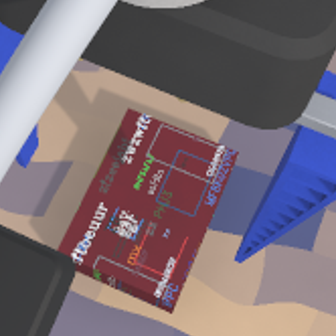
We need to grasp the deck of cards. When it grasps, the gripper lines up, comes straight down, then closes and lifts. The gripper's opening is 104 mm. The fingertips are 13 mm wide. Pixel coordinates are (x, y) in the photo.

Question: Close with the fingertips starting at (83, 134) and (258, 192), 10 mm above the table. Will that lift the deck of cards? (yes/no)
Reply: yes
